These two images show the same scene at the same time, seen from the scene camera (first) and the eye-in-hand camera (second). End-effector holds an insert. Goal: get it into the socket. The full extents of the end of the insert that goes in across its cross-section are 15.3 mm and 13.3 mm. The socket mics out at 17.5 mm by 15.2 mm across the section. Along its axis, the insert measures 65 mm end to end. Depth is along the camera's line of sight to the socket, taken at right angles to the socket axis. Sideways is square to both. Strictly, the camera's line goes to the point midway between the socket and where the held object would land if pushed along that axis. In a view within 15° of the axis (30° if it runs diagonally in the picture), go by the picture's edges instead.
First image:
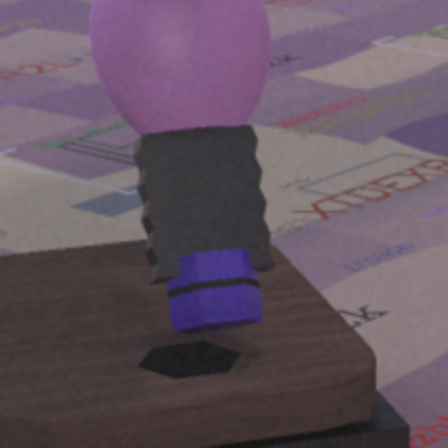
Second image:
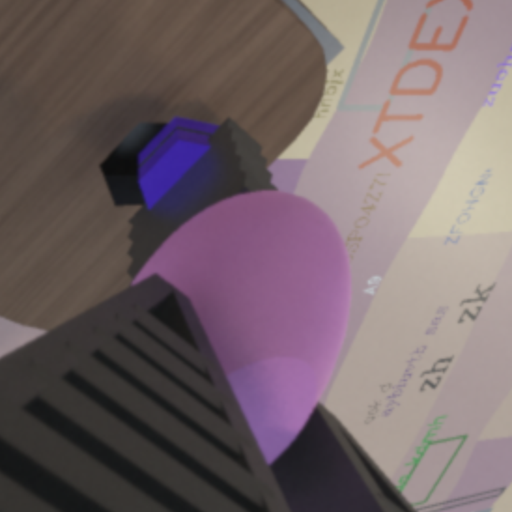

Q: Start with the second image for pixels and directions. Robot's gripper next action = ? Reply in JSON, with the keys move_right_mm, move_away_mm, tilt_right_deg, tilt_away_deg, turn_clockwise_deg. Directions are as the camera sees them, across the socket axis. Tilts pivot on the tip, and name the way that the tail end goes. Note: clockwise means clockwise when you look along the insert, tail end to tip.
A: {"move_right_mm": -4.8, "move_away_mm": 1.3, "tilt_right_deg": 8, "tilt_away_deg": 26, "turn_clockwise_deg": 0}
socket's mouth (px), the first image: x=189, y=359
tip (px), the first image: x=218, y=326
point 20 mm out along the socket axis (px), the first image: x=186, y=242
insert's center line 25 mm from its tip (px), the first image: x=199, y=176
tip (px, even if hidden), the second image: x=191, y=163
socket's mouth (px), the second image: x=154, y=165
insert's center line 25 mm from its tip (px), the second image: x=202, y=233
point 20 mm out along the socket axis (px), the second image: x=205, y=253
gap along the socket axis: 5 mm
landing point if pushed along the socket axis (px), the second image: x=178, y=143
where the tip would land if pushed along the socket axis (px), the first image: x=219, y=356
